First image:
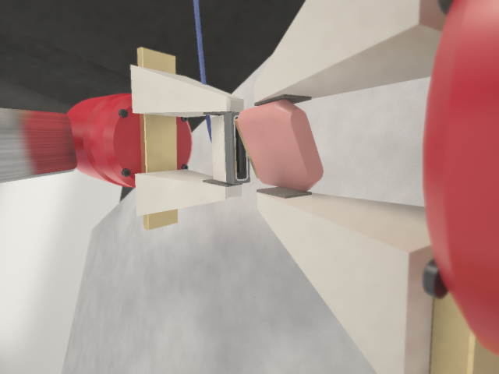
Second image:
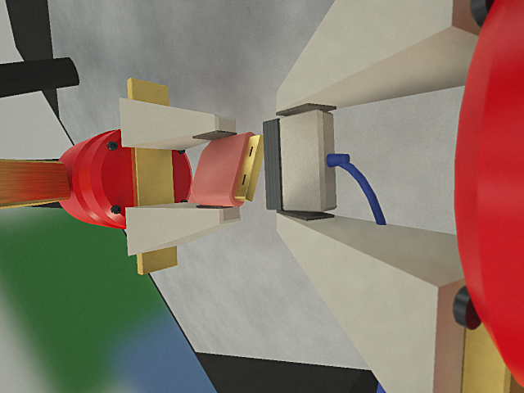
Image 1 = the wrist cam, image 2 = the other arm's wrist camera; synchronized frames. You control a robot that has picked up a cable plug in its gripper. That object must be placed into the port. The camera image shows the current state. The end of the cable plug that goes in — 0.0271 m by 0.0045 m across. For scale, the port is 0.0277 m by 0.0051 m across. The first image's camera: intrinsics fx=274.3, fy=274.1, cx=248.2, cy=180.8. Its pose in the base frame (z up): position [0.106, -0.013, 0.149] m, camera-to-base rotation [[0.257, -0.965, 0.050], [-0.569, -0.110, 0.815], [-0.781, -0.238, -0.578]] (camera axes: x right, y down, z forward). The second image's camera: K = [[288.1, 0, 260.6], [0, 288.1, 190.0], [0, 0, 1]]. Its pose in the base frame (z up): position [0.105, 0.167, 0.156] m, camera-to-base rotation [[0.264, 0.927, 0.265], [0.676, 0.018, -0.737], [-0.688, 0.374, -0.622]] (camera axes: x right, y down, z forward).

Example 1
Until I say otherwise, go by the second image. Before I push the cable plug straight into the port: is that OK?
Not yet. Turn the cable plug 23° clockwise, as seen from its tail end. Then slide it straight in.

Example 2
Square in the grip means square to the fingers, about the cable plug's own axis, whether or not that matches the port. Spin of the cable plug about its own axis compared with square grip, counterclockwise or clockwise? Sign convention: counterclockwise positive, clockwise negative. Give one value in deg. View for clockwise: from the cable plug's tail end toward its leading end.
23
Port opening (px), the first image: (240, 148)
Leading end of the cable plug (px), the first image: (249, 148)
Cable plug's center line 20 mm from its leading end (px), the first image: (277, 147)
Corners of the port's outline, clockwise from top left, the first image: (234, 116), (244, 117), (246, 178), (237, 179)
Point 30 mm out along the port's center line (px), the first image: (281, 147)
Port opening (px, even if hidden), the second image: (271, 166)
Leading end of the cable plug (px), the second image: (256, 167)
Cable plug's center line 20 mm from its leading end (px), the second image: (223, 170)
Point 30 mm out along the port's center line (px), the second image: (220, 171)
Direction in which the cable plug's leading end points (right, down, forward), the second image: [0.73, -0.01, -0.68]
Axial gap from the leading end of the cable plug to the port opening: 8 mm
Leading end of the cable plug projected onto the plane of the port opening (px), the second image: (271, 165)
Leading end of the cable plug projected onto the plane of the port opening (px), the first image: (240, 148)

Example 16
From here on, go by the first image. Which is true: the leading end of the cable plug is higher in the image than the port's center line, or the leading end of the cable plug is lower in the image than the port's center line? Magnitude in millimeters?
0 mm
